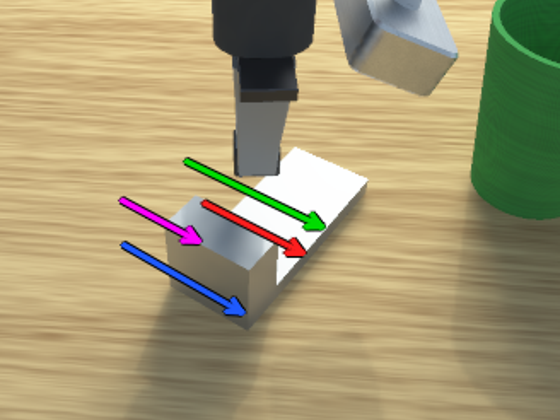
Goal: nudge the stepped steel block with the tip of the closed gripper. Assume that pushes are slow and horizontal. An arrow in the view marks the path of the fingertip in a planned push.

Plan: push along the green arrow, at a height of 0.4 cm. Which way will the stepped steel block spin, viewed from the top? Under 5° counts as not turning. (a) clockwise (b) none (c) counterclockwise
a
